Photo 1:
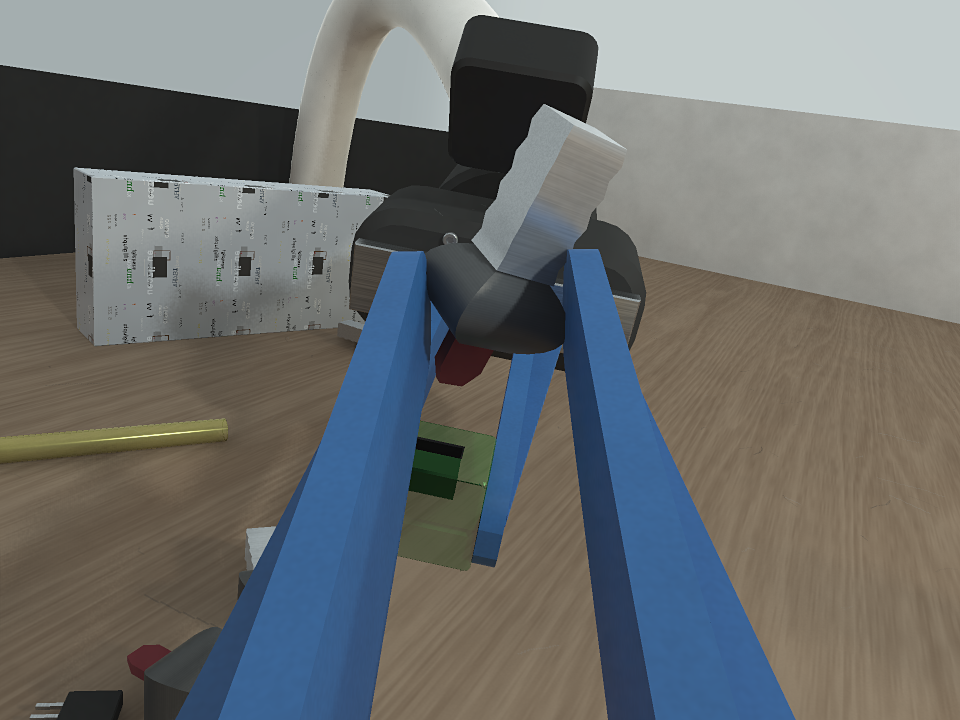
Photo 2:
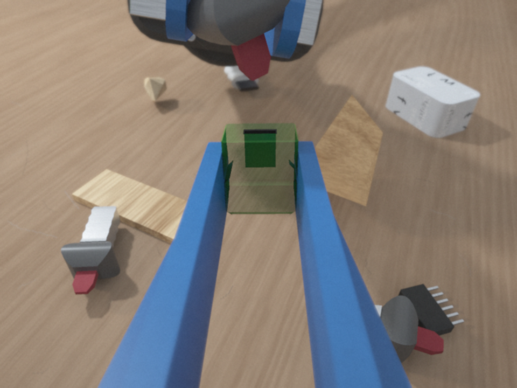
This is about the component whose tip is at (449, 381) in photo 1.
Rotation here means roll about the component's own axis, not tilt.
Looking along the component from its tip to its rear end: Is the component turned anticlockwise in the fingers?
no
